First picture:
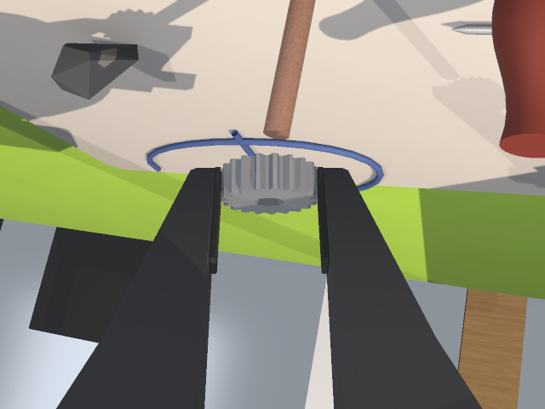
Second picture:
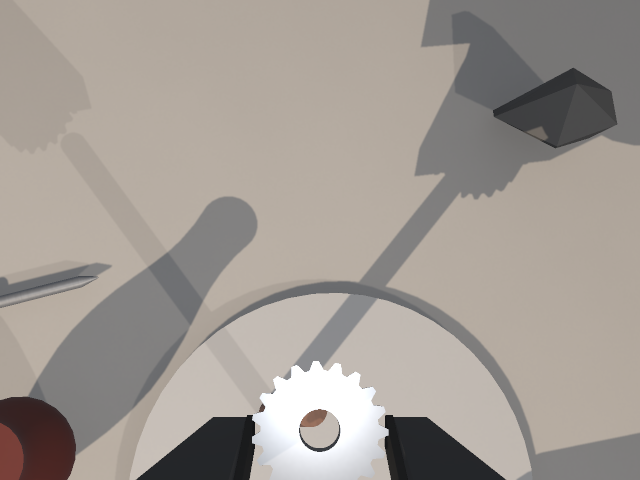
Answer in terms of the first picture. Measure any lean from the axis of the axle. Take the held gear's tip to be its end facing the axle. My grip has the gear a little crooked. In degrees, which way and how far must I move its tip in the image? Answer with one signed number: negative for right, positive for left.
-11°
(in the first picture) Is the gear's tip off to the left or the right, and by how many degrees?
The left, 11°
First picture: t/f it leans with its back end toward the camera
true
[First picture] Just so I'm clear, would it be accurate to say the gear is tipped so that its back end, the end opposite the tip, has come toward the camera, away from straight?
Yes
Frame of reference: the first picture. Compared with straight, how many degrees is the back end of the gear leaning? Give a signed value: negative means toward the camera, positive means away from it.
-3°
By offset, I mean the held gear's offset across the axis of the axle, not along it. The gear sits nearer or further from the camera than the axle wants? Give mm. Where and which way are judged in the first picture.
Nearer, 2.9 mm.
